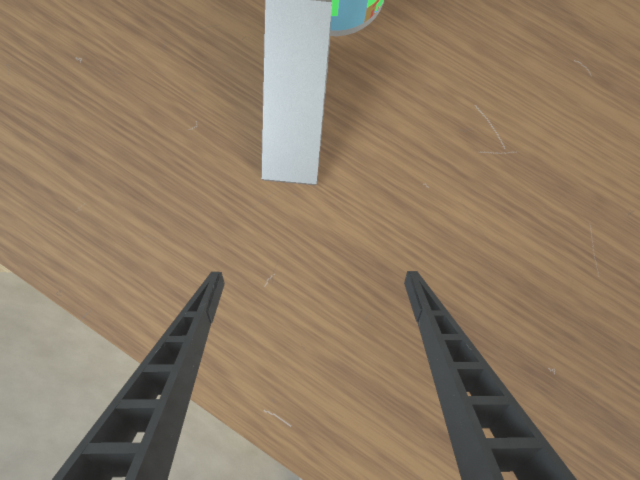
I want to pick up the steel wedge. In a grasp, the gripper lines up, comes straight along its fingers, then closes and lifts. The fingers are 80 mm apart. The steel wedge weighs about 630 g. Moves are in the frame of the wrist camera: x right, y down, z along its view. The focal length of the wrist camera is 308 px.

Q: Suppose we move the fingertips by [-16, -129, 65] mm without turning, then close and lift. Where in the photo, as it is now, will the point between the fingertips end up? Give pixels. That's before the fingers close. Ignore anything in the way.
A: [292, 67]

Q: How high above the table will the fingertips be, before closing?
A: 10 mm

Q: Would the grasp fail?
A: No

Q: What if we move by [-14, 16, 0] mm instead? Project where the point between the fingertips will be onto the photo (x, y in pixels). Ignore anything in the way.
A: [282, 312]

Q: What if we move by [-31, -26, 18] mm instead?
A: [254, 220]

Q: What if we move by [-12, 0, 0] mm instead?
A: [287, 277]

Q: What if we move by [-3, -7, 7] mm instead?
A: [309, 259]

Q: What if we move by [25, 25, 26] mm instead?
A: [362, 319]

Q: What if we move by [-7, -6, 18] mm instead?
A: [302, 262]

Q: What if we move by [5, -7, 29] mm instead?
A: [324, 257]
